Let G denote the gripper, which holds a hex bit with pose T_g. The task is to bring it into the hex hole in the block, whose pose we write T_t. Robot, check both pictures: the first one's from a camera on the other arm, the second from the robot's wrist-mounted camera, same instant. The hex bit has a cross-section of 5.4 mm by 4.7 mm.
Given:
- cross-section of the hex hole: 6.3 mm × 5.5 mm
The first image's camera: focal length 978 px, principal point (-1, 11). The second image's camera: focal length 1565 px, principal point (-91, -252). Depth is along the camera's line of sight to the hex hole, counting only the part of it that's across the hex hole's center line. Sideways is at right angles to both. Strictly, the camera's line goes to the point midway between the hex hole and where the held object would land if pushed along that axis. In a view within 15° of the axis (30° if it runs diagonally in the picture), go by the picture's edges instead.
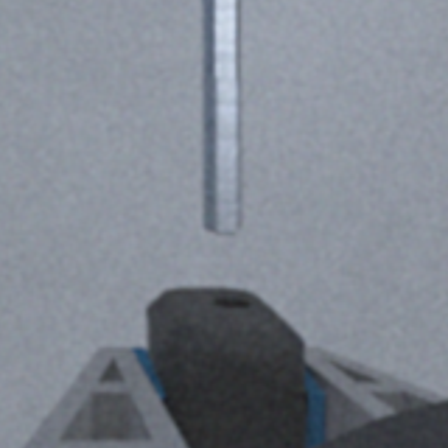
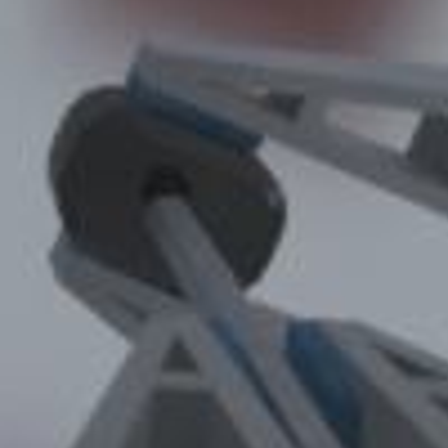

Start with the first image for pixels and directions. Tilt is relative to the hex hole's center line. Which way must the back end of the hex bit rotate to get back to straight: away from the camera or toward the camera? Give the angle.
Away from the camera, 3°
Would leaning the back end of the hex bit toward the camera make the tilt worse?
Yes
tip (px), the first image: (222, 230)
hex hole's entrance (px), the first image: (231, 303)
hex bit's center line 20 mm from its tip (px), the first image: (221, 87)
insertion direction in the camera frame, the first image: [0.00, 1.00, -0.05]
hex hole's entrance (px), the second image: (165, 188)
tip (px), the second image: (167, 216)
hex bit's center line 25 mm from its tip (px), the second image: (217, 299)
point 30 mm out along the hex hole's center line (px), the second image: (211, 273)
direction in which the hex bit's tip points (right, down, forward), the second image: [-0.03, -0.03, 1.00]
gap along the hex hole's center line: 10 mm
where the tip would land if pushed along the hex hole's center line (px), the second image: (155, 191)
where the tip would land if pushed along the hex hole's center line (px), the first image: (223, 301)
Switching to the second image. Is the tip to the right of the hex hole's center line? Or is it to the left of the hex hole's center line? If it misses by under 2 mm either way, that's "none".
none
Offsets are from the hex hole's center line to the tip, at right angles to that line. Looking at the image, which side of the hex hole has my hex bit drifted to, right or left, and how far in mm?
Left, 1 mm
